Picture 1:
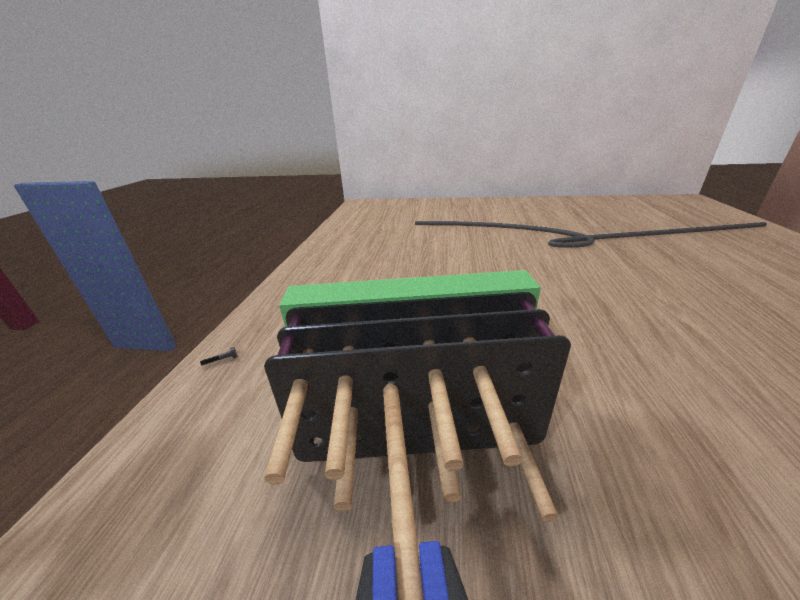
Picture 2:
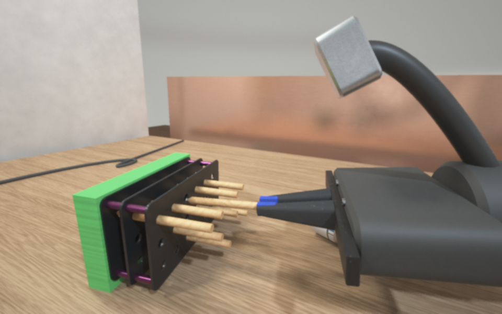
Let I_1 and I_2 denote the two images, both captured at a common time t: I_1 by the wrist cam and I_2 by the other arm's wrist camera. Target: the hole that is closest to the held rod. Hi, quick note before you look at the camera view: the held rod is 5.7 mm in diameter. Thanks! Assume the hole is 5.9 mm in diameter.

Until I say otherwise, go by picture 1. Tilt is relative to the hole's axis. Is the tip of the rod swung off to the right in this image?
No.
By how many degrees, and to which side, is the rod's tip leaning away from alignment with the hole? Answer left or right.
2 degrees, left
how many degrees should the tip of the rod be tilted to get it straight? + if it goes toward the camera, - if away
+2°
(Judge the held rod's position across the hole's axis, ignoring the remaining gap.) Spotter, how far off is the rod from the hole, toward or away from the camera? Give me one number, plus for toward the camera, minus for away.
-1.6 mm
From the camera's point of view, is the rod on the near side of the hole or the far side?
The far side.
